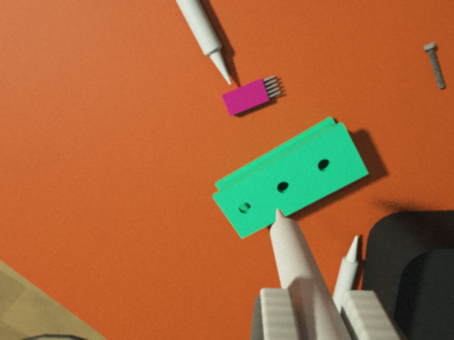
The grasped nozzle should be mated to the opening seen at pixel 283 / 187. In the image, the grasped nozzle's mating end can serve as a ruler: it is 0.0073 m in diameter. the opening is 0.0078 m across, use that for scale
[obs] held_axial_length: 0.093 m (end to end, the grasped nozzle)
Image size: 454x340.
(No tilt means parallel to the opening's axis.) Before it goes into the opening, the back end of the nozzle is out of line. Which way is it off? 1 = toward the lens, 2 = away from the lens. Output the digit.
1
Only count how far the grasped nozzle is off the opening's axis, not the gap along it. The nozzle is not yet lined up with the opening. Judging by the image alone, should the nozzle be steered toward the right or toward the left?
Toward the right
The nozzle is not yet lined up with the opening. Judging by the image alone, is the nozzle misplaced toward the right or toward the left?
Toward the left
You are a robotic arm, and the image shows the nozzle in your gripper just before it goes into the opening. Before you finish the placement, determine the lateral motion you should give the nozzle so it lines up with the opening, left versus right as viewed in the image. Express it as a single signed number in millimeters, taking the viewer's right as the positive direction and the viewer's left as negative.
+6.0 mm
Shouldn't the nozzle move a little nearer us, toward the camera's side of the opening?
No
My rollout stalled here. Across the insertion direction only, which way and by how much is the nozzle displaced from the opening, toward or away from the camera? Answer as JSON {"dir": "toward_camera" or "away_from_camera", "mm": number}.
{"dir": "toward_camera", "mm": 12.5}
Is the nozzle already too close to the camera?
Yes
